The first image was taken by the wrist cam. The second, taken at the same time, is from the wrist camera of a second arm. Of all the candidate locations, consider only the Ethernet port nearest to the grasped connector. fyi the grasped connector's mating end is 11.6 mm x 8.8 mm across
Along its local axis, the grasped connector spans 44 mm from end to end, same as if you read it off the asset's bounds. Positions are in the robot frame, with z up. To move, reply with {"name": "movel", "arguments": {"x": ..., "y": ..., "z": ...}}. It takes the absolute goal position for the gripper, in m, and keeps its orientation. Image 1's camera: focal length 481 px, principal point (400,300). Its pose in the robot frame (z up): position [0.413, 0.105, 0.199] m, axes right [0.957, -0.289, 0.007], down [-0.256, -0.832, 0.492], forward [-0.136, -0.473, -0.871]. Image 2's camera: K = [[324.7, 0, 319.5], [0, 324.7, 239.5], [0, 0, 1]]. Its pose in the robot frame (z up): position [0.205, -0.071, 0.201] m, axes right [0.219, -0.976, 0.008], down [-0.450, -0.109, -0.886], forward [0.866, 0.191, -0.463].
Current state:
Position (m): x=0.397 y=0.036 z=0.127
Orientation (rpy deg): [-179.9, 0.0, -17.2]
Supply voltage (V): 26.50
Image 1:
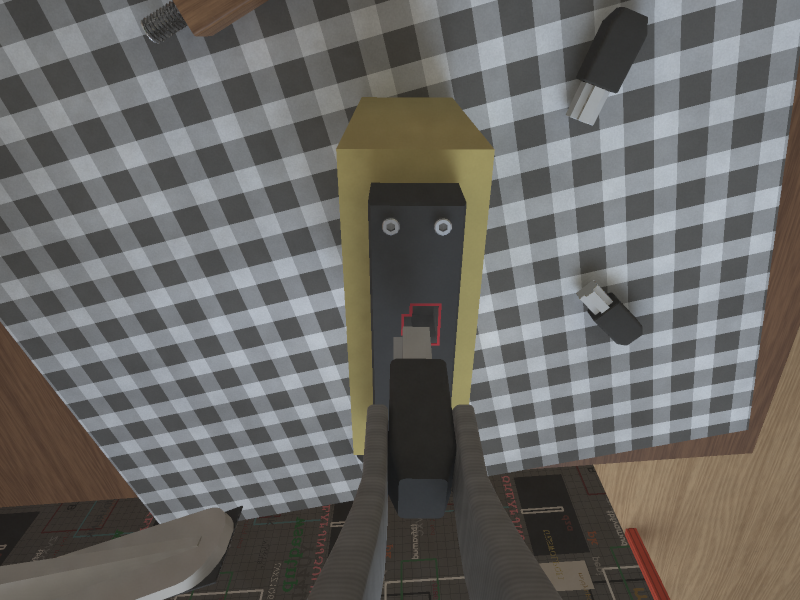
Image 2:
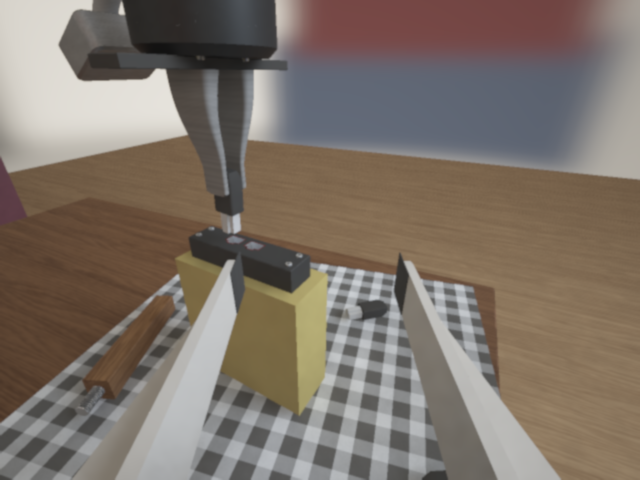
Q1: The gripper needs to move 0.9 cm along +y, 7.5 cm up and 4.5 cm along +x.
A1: {"name": "movel", "arguments": {"x": 0.442, "y": 0.045, "z": 0.202}}
